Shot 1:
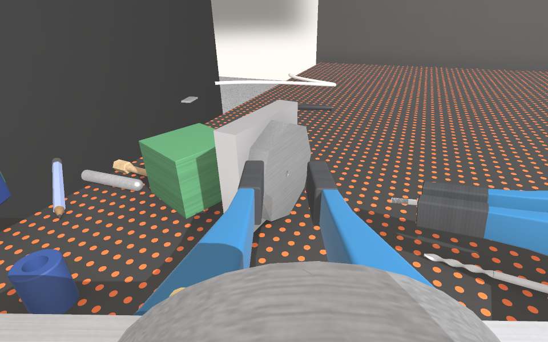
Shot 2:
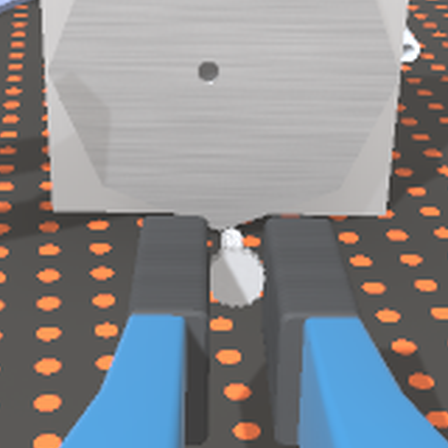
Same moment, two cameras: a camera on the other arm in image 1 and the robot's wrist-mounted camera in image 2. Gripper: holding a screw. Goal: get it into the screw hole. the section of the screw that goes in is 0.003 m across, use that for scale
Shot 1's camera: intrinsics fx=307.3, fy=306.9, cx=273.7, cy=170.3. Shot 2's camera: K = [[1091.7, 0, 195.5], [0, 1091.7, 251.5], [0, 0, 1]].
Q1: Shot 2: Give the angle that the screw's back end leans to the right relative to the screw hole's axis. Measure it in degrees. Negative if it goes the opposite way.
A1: 1
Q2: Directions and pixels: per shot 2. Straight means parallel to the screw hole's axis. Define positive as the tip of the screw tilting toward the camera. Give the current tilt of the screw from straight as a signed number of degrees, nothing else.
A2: -11
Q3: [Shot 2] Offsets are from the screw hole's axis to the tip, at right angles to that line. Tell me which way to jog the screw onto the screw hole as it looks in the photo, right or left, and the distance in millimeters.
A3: Left, 2.9 millimeters
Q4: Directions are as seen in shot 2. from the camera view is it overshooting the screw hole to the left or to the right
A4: to the right
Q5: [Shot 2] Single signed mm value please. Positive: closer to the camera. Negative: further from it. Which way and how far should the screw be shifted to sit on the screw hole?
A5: 1.7
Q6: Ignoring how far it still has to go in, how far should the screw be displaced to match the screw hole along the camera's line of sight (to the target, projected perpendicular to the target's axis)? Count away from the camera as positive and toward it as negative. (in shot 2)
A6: -1.7 mm
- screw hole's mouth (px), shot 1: (287, 173)
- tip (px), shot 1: (391, 200)
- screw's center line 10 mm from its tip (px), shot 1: (411, 202)
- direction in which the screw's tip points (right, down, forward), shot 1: [-0.84, -0.05, 0.54]
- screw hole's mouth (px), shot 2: (208, 72)
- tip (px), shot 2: (231, 238)
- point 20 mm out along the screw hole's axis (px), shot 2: (208, 111)
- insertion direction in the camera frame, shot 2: [0.01, -0.48, 0.88]
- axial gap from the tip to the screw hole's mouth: 63.4 mm
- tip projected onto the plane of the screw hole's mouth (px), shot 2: (224, 80)
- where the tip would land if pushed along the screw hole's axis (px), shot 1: (289, 173)
